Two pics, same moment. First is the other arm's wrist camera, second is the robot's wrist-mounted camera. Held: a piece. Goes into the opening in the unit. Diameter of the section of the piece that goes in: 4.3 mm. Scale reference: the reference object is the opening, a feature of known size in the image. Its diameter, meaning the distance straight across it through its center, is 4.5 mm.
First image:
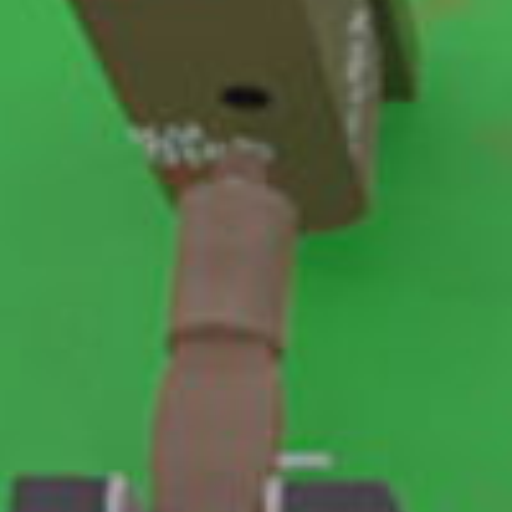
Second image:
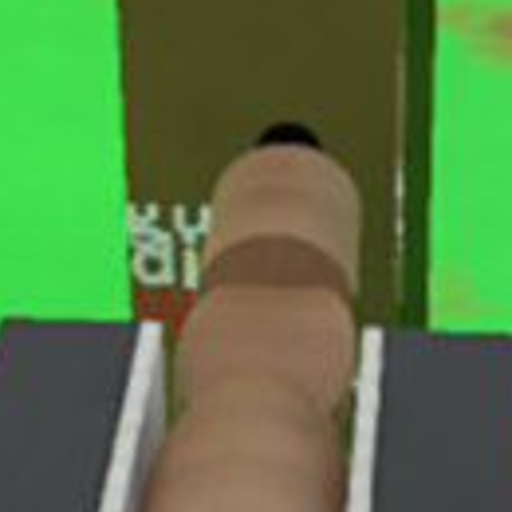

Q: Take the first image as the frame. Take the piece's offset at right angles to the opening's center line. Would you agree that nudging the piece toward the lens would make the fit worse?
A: Yes
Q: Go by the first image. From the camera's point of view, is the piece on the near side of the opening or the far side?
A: The near side.
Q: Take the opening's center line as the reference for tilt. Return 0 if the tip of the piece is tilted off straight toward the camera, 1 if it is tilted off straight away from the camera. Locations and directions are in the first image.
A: 1
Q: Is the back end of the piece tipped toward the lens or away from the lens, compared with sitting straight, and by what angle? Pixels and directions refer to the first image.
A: Toward the lens, 3°
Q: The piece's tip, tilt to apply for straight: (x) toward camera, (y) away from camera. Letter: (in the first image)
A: x
